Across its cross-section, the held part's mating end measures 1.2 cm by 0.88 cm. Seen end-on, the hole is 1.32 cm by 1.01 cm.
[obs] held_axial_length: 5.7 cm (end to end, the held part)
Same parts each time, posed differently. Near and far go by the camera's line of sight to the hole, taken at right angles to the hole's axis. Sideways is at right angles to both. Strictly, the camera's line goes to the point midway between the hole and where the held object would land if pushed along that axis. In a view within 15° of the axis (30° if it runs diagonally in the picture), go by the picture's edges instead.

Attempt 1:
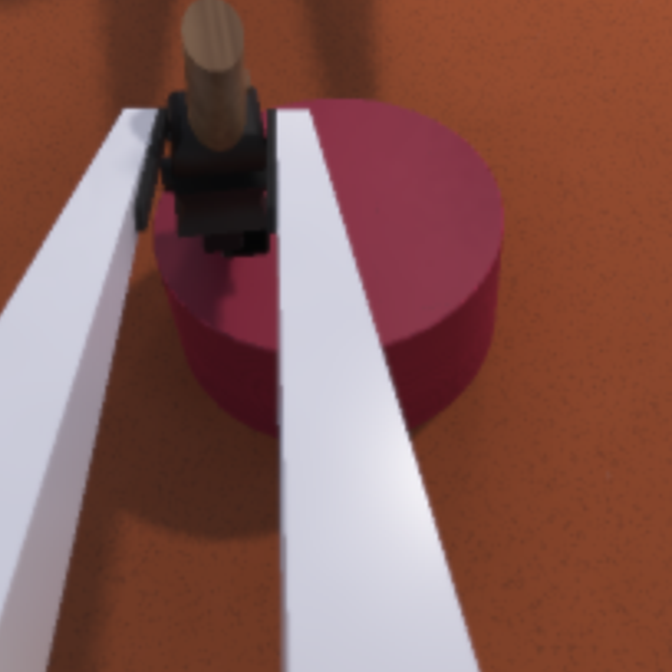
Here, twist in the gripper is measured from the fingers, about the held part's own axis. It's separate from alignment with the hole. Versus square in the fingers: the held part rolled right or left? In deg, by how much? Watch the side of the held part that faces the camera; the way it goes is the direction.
8 degrees right
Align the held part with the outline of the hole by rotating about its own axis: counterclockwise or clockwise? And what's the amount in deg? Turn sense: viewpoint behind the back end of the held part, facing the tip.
8 degrees clockwise
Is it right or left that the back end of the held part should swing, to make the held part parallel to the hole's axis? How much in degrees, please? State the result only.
7 degrees left
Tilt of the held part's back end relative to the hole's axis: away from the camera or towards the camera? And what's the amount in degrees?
4 degrees towards
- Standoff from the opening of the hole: 1 mm

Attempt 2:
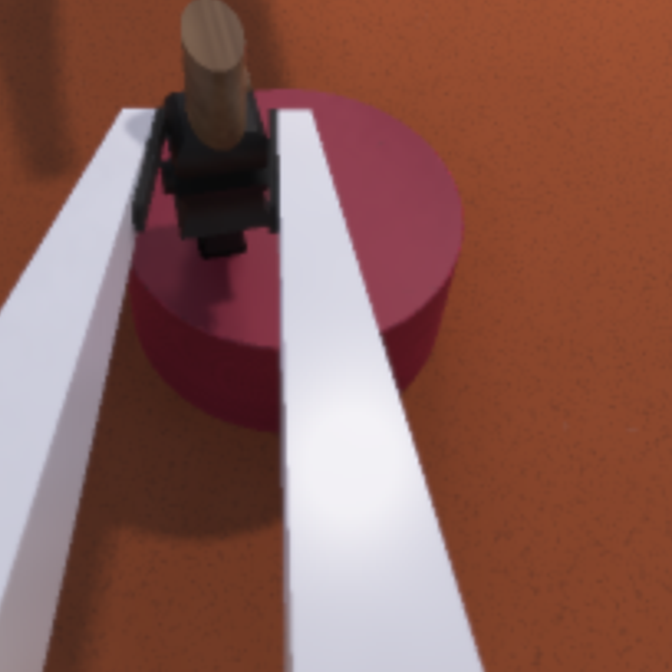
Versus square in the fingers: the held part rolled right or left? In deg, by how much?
12 degrees right
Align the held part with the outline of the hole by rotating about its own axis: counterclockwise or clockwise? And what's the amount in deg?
0 degrees
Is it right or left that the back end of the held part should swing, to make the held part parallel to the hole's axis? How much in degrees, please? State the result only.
0 degrees
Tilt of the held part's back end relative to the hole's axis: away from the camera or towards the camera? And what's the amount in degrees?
0 degrees
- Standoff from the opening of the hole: 0 mm

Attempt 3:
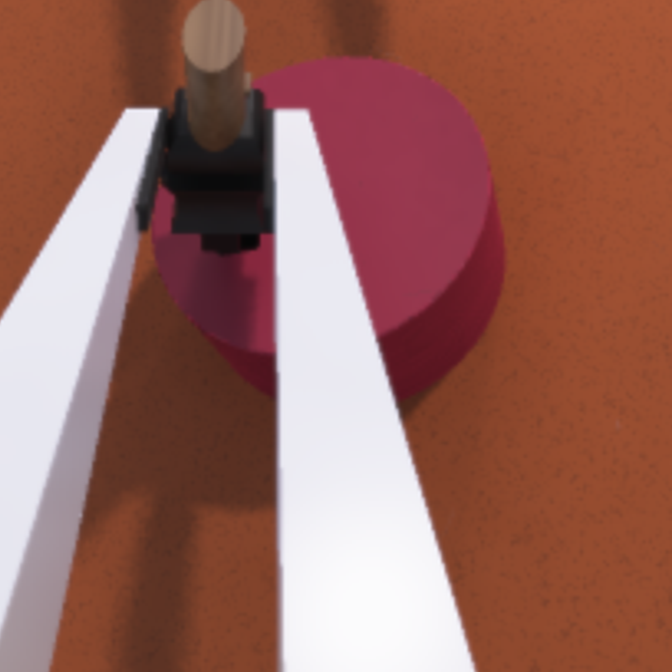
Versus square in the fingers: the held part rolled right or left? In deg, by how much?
0 degrees
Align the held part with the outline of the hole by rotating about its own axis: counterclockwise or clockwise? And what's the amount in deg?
0 degrees
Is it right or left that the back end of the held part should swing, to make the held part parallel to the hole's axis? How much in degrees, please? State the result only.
20 degrees left
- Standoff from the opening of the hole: 4 mm

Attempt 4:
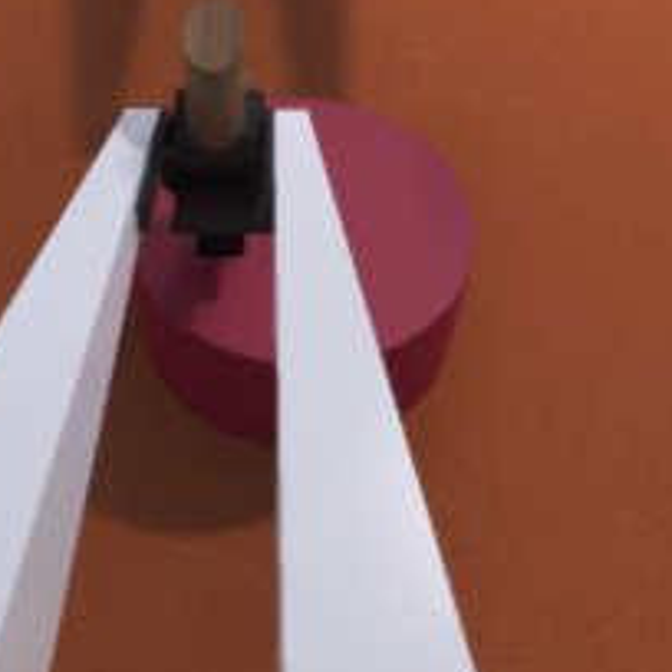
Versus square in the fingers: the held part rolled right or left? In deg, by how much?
0 degrees
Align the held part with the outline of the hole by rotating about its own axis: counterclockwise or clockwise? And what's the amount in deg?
0 degrees
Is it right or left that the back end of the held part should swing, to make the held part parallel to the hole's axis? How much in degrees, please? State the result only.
0 degrees
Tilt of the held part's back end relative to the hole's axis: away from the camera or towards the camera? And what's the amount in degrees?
0 degrees
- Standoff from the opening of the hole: 0 mm

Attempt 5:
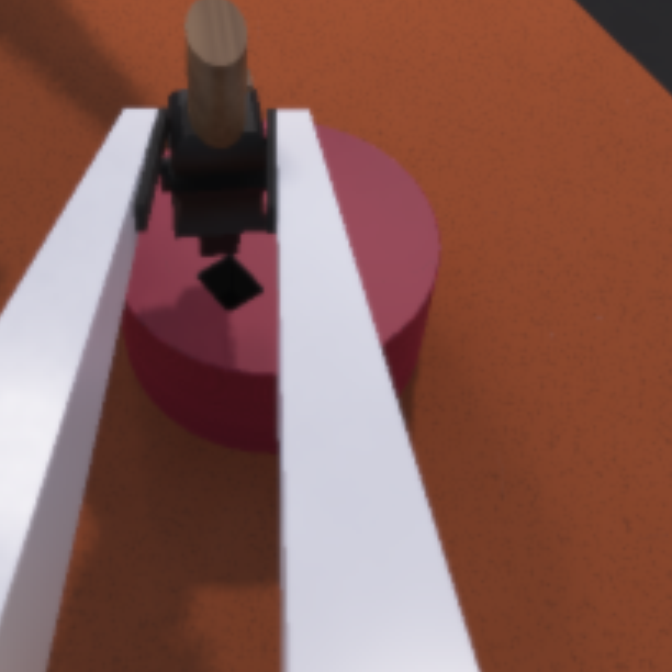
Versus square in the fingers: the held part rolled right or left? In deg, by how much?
8 degrees right
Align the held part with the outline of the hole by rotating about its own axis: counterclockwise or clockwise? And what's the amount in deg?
30 degrees counterclockwise
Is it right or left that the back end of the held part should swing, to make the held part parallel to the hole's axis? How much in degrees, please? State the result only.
2 degrees left
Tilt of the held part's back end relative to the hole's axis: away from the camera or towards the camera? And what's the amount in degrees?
2 degrees away
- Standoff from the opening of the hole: 12 mm

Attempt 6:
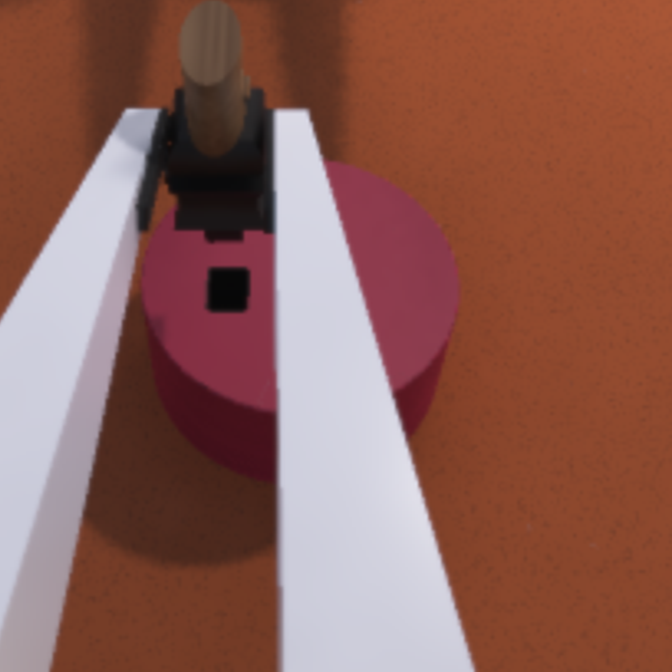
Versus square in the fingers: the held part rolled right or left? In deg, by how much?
0 degrees
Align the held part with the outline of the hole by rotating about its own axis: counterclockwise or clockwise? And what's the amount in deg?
0 degrees
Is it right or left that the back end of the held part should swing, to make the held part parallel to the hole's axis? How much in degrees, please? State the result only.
2 degrees right
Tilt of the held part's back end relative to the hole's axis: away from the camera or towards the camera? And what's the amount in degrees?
5 degrees towards
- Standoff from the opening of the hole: 25 mm

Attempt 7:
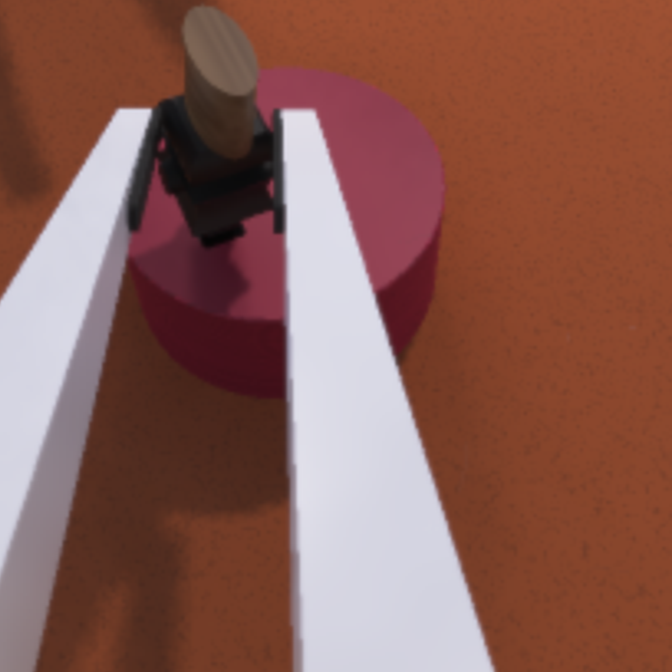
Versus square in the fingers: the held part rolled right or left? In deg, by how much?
24 degrees right
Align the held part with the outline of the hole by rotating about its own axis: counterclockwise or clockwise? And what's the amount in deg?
2 degrees clockwise
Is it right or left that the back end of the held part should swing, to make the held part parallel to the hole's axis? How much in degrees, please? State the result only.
6 degrees left
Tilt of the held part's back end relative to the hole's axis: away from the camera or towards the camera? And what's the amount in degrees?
9 degrees towards
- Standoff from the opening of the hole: 4 mm

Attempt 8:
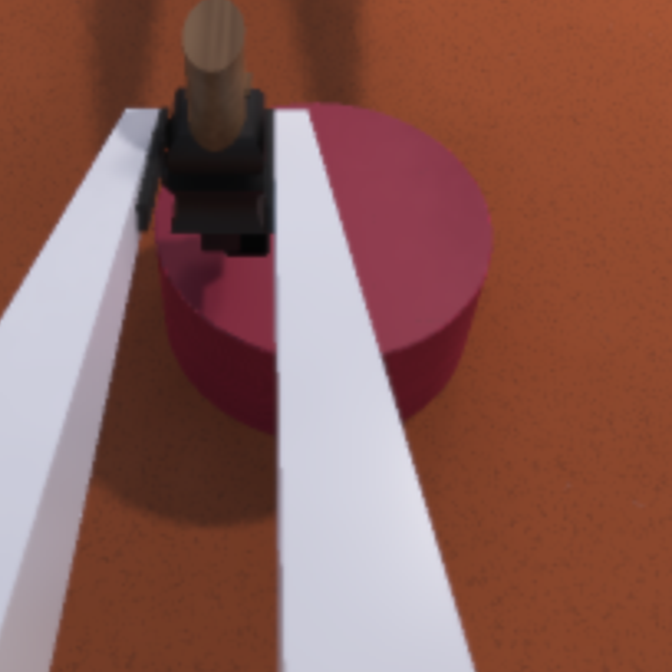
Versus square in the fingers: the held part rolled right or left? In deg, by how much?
0 degrees
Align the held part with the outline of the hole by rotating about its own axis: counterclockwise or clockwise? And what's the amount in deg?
0 degrees
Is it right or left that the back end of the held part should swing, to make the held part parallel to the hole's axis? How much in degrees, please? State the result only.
0 degrees
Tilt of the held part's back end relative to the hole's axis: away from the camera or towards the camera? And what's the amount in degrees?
0 degrees
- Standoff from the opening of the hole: 5 mm
